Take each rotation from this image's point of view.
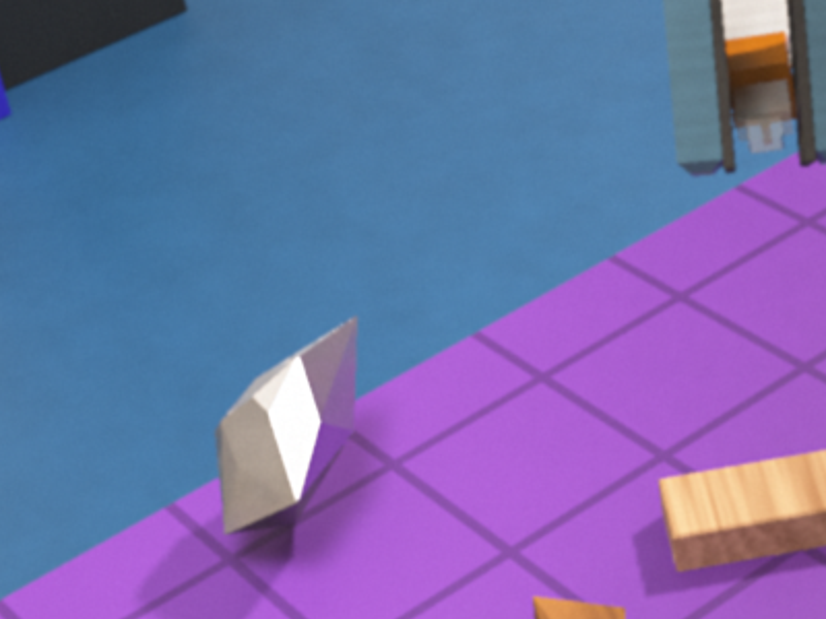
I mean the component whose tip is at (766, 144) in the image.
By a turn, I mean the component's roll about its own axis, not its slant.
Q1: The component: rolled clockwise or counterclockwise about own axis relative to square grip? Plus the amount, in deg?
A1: Counterclockwise, 4 degrees
